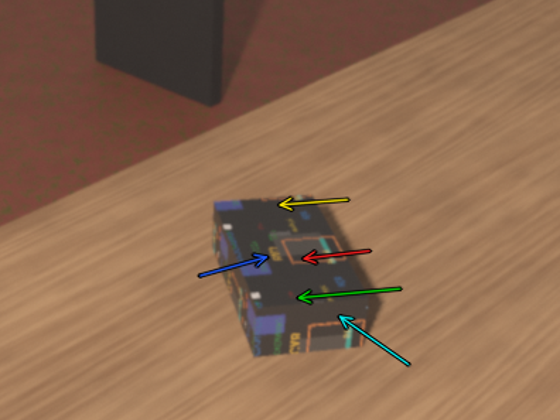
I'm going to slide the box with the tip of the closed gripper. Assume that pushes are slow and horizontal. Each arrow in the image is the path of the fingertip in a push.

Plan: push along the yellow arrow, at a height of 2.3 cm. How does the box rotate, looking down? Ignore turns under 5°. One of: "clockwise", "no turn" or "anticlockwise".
anticlockwise

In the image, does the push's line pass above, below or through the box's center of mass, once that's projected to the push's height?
Above it

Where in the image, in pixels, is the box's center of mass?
(284, 270)

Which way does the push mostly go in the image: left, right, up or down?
left
